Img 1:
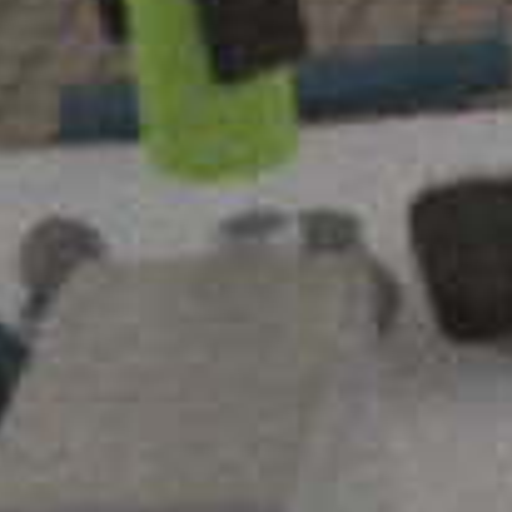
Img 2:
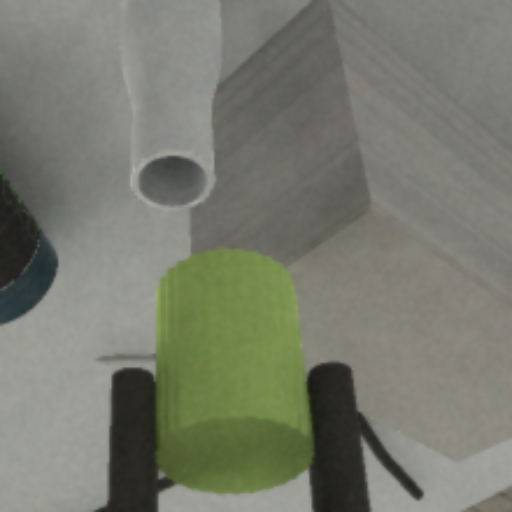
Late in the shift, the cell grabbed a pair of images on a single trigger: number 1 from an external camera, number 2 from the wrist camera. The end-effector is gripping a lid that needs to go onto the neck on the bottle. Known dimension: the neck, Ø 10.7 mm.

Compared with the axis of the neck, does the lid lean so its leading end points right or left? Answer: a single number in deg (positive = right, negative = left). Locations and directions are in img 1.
0
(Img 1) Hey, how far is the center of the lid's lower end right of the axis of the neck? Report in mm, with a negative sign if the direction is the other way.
-2.7
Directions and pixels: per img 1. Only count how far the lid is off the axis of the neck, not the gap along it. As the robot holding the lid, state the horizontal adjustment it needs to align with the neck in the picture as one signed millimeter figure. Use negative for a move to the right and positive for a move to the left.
-2.7 mm
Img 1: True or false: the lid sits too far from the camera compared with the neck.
False
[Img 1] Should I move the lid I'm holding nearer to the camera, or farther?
I should move it farther.
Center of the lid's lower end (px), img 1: (222, 153)
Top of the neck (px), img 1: (254, 225)
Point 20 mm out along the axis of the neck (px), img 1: (237, 64)
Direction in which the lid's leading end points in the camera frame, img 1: [0.04, 0.92, 0.39]
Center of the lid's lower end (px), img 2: (225, 294)
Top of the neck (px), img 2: (172, 182)
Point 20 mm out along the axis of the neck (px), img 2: (173, 306)
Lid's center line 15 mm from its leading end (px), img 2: (231, 398)
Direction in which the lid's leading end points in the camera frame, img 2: [-0.01, -0.77, 0.64]
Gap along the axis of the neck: 12.8 mm
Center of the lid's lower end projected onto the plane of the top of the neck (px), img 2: (221, 219)
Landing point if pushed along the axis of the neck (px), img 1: (233, 256)
